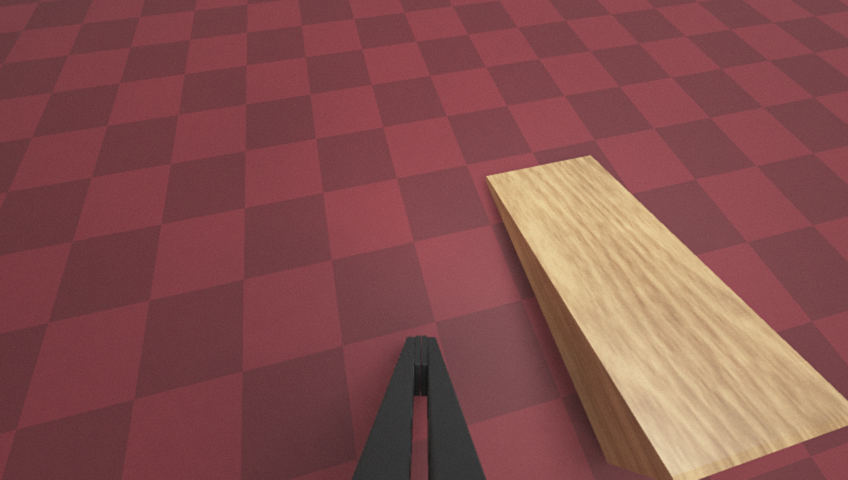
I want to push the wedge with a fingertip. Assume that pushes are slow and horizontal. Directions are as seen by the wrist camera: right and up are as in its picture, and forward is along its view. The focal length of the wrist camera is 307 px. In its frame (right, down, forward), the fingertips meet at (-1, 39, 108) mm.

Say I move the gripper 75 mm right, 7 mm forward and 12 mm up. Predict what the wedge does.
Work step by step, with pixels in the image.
The push goes from (421, 349) to (621, 309).
In the image, it goes mostly right.
The center of mass is at (631, 306). Projected to the push's height, it's at (623, 310).
The push's line passes through the center of mass.
Pushing right, through the center of mass, slides it with almost no turn.
Answer: It slides along with almost no turn.

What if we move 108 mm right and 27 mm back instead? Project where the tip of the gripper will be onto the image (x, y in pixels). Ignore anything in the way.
(831, 387)
